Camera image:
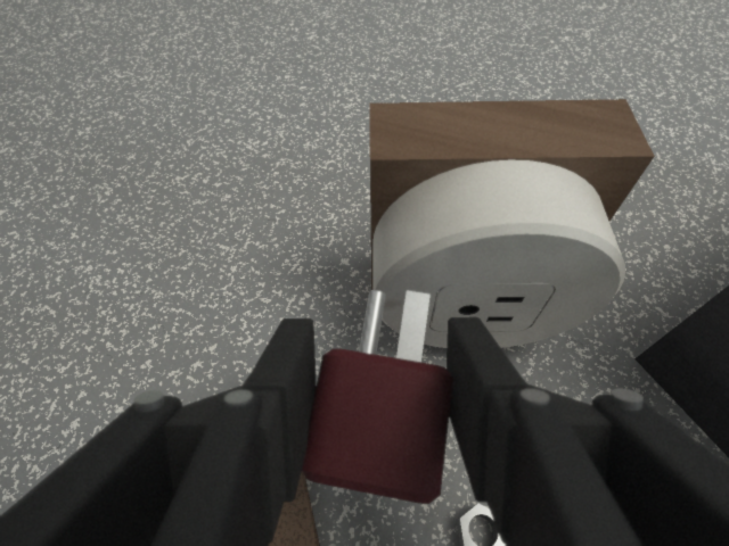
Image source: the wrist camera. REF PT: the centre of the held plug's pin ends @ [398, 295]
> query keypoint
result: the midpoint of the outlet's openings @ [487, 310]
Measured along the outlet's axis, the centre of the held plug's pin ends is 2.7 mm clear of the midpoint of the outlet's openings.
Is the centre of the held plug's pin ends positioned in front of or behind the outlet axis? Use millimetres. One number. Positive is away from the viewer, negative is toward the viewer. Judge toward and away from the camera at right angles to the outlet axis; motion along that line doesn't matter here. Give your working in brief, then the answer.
Tip at [398, 295], outlet at [487, 310]
Gap along the axis ≈ 2.7 mm
Pushed straight in, it lands at [398, 286]
Its miss has a component of 31.6 px toward the viewer
Scale that way ≈ 1.64 px/mm
Offset = 31.6 / 1.64 = 19.3 mm
Answer: -19.3

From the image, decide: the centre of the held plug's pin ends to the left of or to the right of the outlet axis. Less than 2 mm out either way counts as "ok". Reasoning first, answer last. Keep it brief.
Tip at [398, 295], outlet at [487, 310]
Gap along the axis ≈ 2.7 mm
Pushed straight in, it lands at [398, 286]
Its miss has a component of 86.6 px to the left
Scale that way ≈ 3.42 px/mm
Offset = 86.6 / 3.42 = 25.3 mm
Answer: Left

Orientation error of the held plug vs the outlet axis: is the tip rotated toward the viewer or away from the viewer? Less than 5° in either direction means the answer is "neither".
Toward
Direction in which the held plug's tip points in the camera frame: [0.17, -0.94, 0.30]
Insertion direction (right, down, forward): [0.00, -0.84, 0.54]
